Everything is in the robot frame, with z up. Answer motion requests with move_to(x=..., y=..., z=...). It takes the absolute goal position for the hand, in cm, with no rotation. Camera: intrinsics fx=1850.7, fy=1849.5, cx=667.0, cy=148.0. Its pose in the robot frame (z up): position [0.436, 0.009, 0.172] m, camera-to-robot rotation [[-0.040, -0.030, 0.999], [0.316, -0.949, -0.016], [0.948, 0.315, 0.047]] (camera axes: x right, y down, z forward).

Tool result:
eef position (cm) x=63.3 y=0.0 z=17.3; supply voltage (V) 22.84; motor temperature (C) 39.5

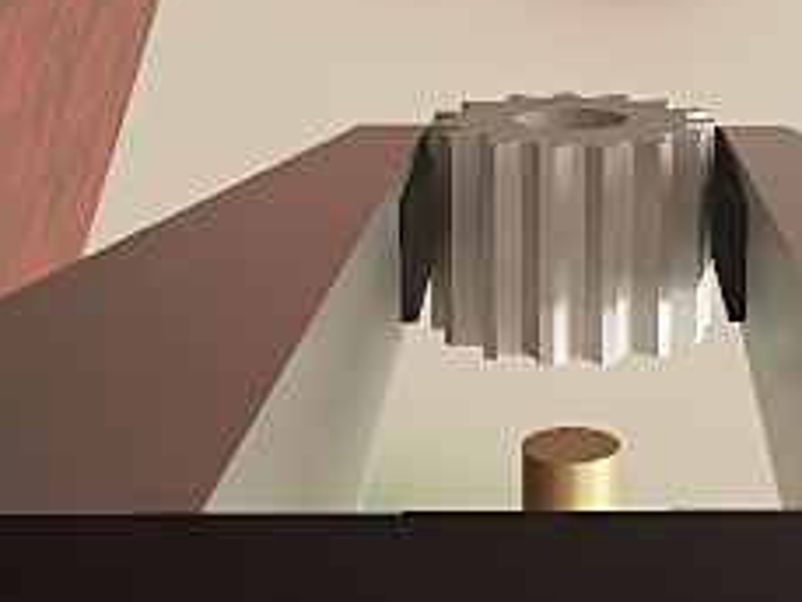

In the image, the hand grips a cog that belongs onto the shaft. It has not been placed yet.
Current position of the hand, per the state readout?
x=63.3 y=0.0 z=17.3

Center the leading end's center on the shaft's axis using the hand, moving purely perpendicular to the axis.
move_to(x=63.3, y=0.0, z=17.3)

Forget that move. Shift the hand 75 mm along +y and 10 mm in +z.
move_to(x=63.3, y=7.5, z=18.3)
